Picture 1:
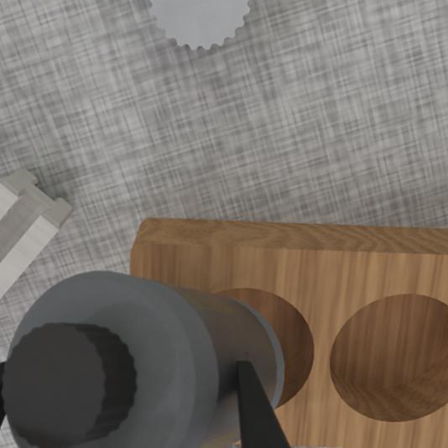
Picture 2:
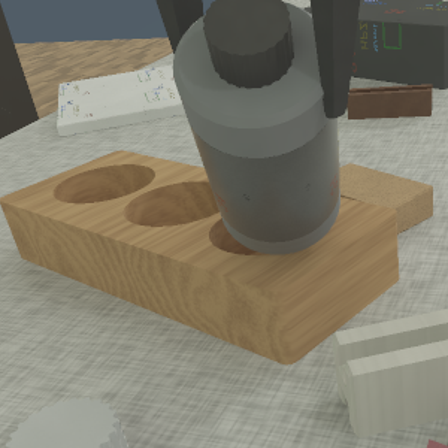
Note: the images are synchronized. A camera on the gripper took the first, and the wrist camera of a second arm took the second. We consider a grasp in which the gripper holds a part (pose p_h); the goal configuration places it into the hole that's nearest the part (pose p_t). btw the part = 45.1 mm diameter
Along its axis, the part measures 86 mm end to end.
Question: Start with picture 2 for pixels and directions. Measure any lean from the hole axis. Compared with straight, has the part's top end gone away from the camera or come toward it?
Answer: Toward
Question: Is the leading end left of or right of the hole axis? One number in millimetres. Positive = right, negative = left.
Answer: 5
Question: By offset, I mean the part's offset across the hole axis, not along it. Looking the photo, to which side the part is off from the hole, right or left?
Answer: Right
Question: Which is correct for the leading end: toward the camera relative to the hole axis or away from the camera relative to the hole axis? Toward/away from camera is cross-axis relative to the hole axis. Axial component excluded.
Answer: Toward
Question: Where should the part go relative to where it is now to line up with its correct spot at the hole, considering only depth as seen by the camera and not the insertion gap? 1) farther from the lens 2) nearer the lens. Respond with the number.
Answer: 1
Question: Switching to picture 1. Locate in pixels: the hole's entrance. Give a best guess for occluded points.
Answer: [242, 354]
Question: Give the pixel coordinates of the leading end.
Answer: [216, 367]
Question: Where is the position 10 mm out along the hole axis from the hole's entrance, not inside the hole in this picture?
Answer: [244, 370]
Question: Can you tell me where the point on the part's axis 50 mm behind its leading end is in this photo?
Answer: [143, 375]
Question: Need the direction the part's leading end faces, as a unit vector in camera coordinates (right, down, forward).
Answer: [0.37, 0.19, 0.91]
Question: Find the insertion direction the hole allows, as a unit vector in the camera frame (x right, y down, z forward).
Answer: [0.00, -0.28, 0.96]
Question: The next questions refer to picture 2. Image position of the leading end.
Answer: [280, 203]
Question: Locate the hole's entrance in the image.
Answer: [270, 226]
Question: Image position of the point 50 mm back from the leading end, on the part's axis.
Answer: [264, 114]
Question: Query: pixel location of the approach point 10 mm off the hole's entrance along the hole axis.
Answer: [266, 202]
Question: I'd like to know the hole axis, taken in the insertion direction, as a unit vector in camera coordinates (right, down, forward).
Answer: [0.09, 0.81, 0.58]
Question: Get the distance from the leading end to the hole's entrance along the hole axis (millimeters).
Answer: 12 mm
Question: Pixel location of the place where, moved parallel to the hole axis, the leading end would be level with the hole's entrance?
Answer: [284, 232]
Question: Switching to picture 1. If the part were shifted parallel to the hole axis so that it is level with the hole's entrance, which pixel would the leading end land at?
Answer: [215, 349]
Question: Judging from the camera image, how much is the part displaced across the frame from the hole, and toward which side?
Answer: 9 mm toward the left
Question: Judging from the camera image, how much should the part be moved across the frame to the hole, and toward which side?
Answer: 9 mm toward the right
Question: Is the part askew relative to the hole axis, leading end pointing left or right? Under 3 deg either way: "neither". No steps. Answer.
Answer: Right
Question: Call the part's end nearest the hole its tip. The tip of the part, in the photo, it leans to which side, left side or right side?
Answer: right
